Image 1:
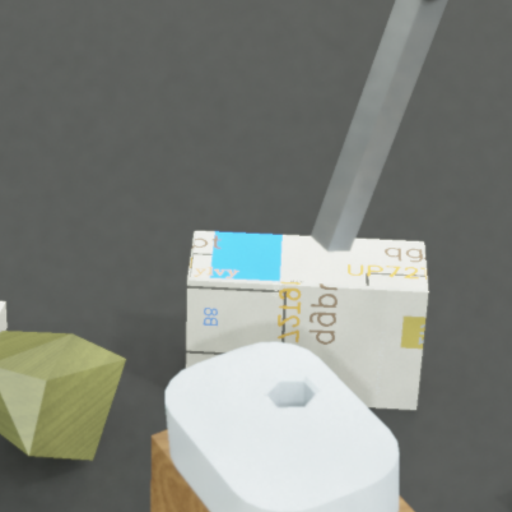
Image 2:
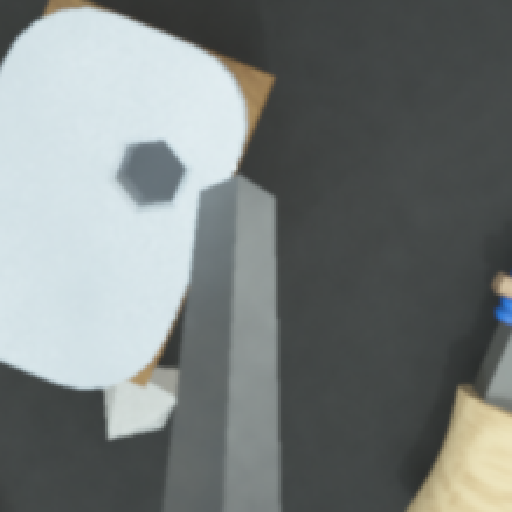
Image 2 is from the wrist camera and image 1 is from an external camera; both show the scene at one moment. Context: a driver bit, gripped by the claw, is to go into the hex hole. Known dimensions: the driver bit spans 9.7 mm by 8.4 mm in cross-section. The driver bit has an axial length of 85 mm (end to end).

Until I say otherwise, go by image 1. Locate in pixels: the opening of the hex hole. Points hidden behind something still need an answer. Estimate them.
(290, 391)
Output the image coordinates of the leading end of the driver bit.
(332, 238)
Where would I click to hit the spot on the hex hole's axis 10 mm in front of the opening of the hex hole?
(289, 352)
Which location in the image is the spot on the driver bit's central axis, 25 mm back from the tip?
(366, 147)
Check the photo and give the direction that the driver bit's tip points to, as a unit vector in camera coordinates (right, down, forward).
[-0.18, 0.68, 0.71]
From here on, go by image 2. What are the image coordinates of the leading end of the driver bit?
(234, 210)
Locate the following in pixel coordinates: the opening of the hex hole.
(149, 173)
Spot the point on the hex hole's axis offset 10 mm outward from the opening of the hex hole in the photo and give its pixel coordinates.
(141, 179)
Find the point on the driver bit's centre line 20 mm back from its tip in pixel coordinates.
(230, 299)
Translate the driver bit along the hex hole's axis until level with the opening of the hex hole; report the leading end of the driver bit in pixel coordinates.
(244, 186)
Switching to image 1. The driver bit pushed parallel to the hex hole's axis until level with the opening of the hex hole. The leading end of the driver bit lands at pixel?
(336, 363)
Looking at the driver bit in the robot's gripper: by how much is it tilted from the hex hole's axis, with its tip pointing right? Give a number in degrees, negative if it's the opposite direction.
-16
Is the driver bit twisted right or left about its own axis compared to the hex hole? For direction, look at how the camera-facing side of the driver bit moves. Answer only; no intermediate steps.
right
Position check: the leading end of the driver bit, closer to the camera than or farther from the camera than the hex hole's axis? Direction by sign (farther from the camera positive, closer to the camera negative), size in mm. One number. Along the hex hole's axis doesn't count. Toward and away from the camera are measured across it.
+9.0
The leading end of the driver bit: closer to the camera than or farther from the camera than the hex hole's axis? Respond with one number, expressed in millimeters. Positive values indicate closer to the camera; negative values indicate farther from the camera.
-9.0
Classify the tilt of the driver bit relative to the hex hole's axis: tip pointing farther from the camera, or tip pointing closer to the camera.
farther
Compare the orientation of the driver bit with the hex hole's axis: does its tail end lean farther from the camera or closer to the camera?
closer
